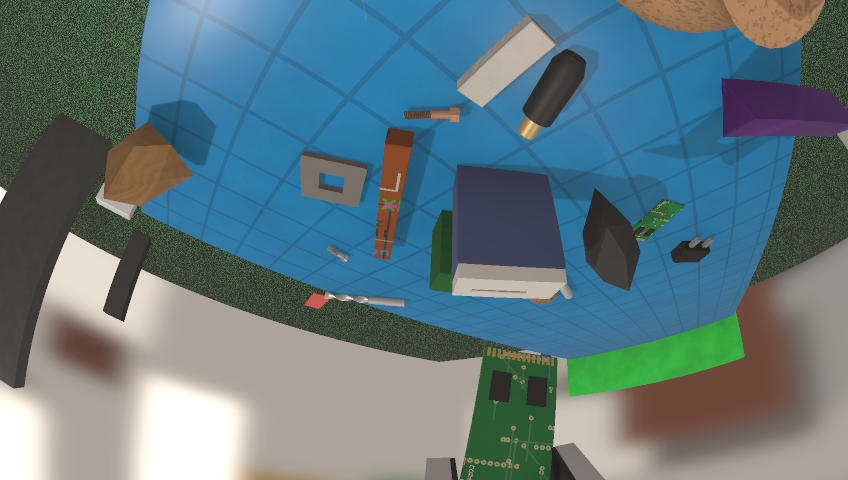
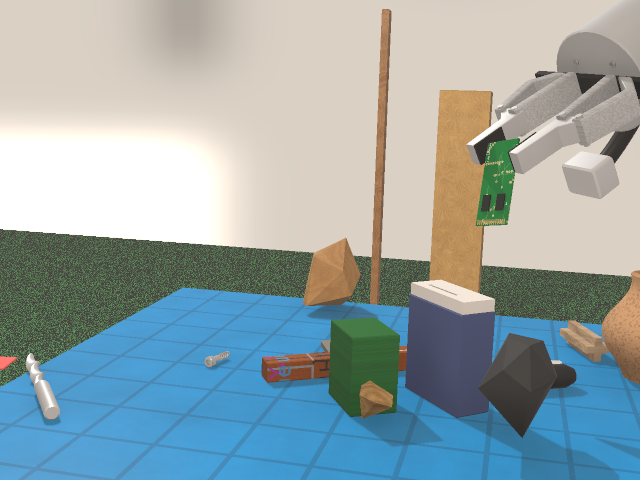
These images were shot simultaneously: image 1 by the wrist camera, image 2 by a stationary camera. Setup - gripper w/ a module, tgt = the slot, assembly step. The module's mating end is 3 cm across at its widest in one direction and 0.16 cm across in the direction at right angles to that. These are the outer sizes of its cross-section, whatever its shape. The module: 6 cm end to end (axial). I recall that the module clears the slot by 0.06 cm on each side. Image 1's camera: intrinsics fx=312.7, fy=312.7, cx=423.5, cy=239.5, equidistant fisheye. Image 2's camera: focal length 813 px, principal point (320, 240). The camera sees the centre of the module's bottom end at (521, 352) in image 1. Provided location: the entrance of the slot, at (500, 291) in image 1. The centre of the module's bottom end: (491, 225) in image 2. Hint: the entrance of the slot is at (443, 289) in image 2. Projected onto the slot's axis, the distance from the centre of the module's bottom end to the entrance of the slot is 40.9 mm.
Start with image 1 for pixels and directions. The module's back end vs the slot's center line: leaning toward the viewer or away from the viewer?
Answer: Toward
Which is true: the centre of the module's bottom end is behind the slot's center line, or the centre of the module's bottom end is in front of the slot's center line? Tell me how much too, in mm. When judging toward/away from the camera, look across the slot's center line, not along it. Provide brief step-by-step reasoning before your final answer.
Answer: Image 1: tip at (521, 352), slot at (500, 291)
Image 2: tip at (491, 225), slot at (443, 289)
Let g be the gap along the axis, d the offset away from image 1's camera, and s the offset to the right in image 1
s ≈ 8.6 mm
In image 1 it looks 24.6 mm out along the axis: 0.93 g + 0.36 d - 0.01 s = 24.6
In image 2 it looks 29.4 mm across the axis (right is positive): -0.59 d + 0.81 s = 29.4
Solving: g = 41.3 mm, d = -38.0 mm
Final answer: 38.0 mm in front
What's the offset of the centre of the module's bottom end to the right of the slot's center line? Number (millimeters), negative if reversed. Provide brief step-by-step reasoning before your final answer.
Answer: Tip at (521, 352), slot at (500, 291)
Gap along the axis ≈ 40.9 mm
Pushed straight in, it lands at (515, 259)
Its miss has a component of 17.3 px to the right
Scale that way ≈ 2.01 px/mm
Offset = 17.3 / 2.01 = 8.6 mm
Final answer: 8.6
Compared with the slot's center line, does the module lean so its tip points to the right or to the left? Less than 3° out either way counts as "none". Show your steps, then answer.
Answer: Tip at (521, 352)
30 mm back along its center line: (513, 426)
If it were straight, that would be at (521, 429)
The difference has a component of 8.6 px to the left
At about 2.77 px/mm, that's 8.6 / 2.77 = 3.1 mm
Its back end leans asin(3.1 / 30) = 6° that way, so its tip points to the right
Final answer: Right
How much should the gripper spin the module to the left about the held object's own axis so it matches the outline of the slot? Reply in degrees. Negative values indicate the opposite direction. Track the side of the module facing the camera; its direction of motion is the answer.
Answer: -2
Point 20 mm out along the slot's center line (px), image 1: (501, 327)
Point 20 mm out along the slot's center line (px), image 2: (445, 260)
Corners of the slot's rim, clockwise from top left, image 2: (428, 284), (432, 284), (459, 294), (456, 295)
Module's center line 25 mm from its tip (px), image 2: (496, 189)
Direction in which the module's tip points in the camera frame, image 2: [-0.17, 0.98, -0.12]
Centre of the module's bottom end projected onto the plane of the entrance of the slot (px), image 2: (487, 284)
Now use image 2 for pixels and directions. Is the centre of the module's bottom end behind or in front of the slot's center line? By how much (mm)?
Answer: 26.3 mm behind
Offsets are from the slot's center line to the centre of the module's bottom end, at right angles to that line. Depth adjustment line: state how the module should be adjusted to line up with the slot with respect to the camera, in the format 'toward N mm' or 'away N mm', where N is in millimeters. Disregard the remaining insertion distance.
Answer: toward 26.3 mm
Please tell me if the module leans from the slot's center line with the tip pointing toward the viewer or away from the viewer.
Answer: Toward
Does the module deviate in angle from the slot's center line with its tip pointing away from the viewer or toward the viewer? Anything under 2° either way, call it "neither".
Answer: Toward
